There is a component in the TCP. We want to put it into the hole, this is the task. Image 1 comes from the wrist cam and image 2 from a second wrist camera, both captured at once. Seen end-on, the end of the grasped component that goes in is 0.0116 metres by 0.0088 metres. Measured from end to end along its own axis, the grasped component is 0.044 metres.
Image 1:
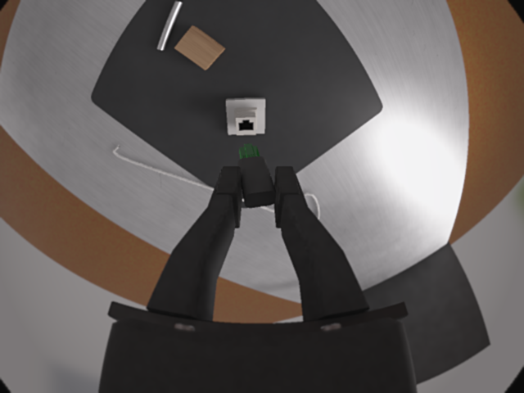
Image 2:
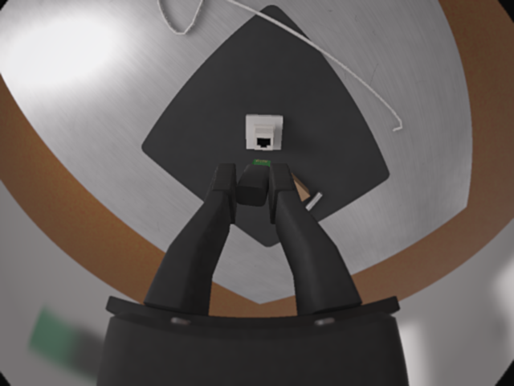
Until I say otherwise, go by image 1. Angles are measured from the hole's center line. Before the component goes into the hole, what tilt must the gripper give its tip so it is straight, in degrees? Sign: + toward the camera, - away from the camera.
-5.9°

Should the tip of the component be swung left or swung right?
It should be swung right.
